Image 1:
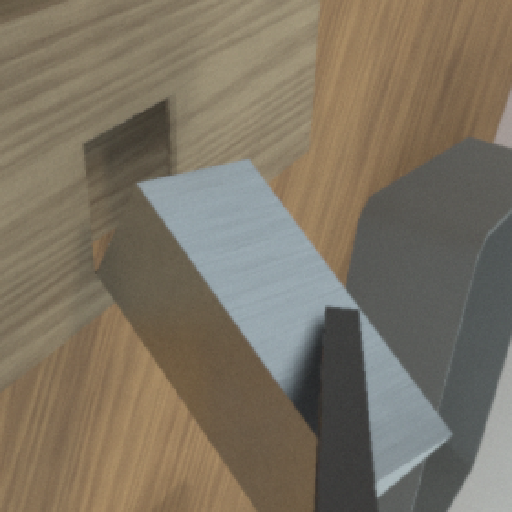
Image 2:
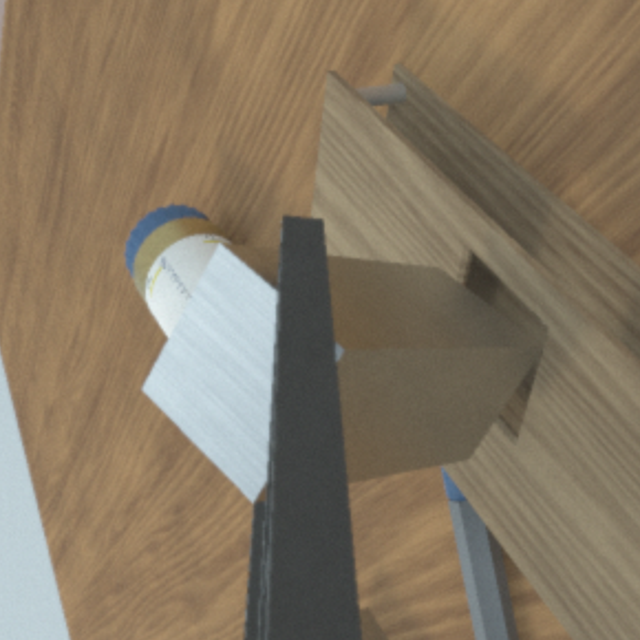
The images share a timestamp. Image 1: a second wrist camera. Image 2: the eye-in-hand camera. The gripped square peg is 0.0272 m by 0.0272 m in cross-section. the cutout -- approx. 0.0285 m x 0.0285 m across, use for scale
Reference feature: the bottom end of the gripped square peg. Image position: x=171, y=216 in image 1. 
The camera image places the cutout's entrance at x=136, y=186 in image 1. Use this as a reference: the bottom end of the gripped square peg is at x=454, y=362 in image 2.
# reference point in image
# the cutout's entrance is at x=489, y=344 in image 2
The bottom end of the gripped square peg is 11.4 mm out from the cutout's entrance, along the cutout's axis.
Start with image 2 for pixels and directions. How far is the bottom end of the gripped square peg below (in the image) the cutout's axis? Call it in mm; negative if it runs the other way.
2.0
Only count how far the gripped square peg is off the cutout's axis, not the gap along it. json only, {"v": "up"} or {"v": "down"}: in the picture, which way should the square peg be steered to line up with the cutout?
{"v": "up"}
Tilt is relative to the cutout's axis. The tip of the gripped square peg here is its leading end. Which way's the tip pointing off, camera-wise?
Away from the camera.
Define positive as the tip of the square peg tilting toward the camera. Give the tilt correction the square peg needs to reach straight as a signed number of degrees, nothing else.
33
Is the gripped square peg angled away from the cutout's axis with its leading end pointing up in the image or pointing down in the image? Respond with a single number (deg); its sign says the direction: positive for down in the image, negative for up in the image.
5
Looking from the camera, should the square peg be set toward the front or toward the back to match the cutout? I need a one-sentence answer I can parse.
It should be set toward the back.
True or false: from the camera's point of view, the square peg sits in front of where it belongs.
True
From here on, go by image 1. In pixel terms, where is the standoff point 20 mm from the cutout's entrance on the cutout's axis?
x=219, y=214
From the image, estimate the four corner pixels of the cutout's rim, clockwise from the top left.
x=86, y=146, x=173, y=98, x=176, y=219, x=98, y=276
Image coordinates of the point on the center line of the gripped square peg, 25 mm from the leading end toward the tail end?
x=240, y=313
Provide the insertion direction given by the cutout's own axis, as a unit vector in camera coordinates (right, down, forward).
[-0.90, -0.33, 0.27]
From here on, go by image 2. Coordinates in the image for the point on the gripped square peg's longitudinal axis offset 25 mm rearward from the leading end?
x=388, y=365
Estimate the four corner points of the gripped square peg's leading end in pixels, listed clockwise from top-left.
x=439, y=267, x=544, y=346, x=469, y=459, x=372, y=376
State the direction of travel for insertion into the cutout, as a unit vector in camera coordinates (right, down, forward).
[0.90, -0.18, 0.39]
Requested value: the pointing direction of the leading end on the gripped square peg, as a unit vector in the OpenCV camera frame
[0.58, 0.02, 0.82]
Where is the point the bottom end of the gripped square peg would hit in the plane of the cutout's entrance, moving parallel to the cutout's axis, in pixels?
x=502, y=351
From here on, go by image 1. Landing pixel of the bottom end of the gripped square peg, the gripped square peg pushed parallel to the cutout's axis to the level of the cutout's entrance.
x=124, y=200
